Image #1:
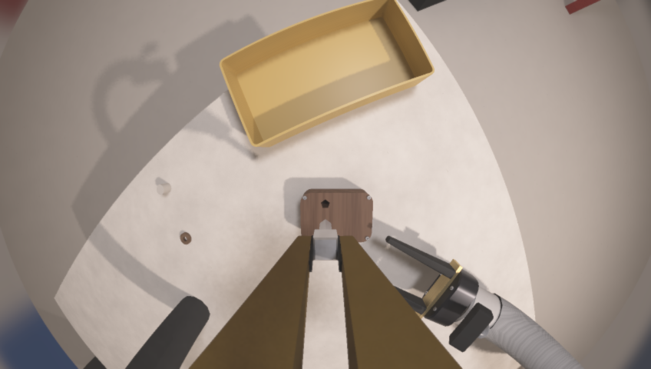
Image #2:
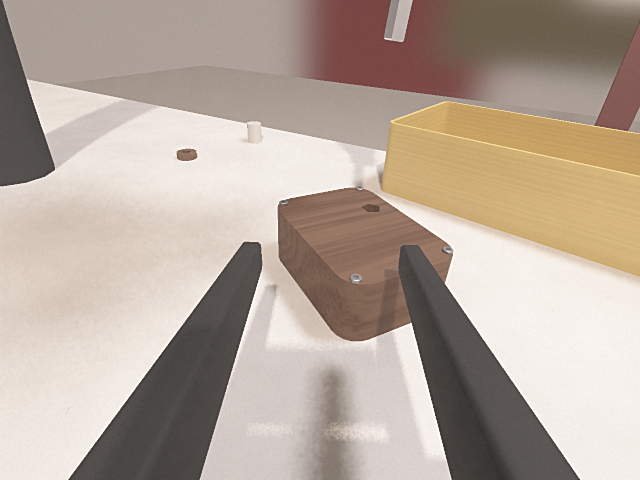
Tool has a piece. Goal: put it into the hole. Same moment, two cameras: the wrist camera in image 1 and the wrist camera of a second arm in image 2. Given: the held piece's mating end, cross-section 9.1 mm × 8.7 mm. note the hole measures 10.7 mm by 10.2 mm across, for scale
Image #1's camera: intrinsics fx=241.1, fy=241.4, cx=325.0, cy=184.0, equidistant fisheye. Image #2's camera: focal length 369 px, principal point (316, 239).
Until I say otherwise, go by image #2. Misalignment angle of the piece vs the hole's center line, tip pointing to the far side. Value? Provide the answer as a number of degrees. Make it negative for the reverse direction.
-4

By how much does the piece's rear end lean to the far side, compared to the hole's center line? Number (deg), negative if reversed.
4

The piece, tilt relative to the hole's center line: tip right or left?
left
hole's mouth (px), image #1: (325, 204)
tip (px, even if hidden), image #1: (325, 224)
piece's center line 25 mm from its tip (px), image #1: (325, 231)
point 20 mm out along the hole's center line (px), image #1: (325, 208)
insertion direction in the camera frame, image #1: [0.00, -0.14, 0.99]
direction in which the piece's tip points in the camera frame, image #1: [0.00, -0.03, 1.00]
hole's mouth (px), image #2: (371, 208)
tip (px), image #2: (394, 40)
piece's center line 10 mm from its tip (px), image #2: (399, 14)
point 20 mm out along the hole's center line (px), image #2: (375, 174)
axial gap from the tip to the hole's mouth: 83 mm
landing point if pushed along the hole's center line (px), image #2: (372, 207)
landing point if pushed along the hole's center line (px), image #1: (325, 203)

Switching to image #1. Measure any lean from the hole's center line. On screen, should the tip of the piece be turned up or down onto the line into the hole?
up

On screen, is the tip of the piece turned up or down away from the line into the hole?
down
